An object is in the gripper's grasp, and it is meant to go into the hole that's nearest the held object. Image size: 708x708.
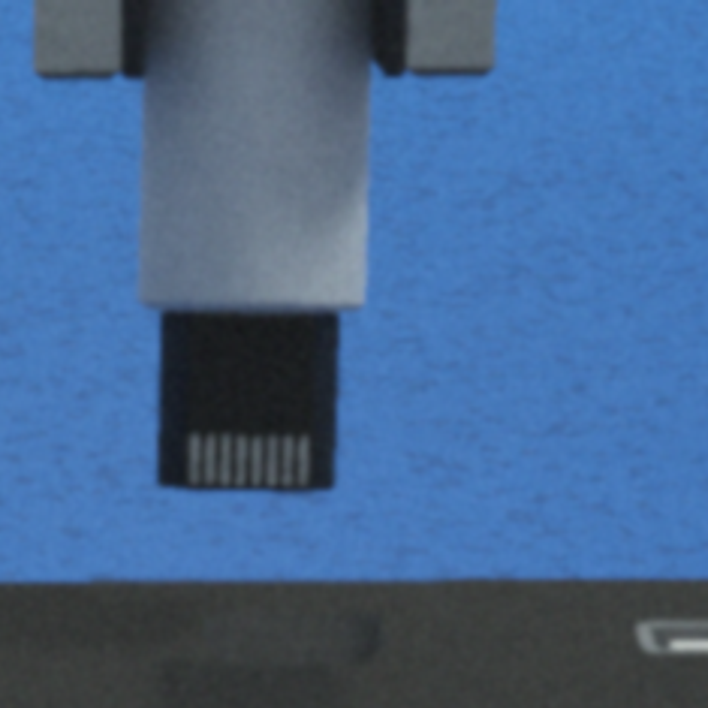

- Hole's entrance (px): (294, 639)
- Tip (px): (245, 487)
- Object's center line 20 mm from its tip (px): (253, 215)
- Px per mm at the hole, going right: 13.6
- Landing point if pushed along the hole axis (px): (244, 628)
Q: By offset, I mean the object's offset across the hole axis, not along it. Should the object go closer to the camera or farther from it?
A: Closer
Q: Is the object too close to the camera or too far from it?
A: Too far
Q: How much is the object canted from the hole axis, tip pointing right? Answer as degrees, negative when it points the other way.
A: -1
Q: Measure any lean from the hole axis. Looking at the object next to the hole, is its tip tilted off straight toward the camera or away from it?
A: Its tip is tilted off toward the camera.
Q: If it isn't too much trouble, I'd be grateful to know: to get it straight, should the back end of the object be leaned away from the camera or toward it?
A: Toward
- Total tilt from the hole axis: 14°
